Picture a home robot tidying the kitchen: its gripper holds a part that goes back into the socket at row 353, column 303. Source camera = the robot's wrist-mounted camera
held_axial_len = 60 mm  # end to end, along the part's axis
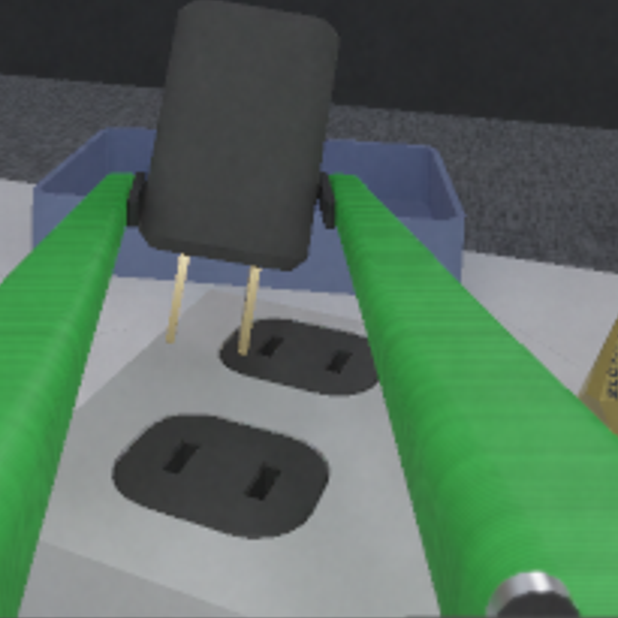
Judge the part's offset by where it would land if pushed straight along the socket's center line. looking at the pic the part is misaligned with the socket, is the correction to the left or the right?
to the right

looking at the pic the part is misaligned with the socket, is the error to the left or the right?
to the left

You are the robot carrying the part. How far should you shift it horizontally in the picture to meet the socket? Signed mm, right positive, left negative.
+17 mm

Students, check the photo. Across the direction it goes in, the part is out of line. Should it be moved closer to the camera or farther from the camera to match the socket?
Farther

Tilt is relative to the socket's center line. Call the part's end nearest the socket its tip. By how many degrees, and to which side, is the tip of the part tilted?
7° to the left

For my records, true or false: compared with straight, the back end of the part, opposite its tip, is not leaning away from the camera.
False

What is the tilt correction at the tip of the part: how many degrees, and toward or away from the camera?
18° away from the camera

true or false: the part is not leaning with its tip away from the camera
true
